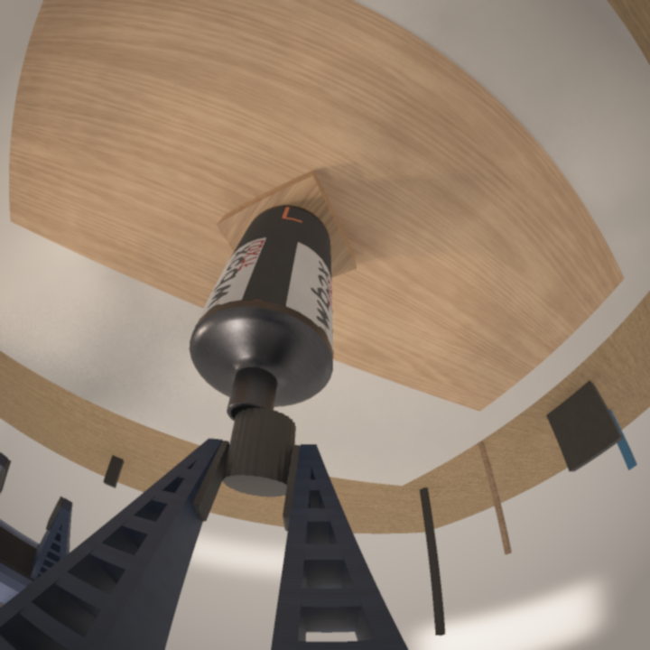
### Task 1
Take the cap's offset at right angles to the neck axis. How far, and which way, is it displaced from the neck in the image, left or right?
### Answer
4.7 mm right
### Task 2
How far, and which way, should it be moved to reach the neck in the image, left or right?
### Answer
4.7 mm left
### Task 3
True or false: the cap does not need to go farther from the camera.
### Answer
True
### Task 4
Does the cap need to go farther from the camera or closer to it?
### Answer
Closer to the camera, by 2.7 mm.
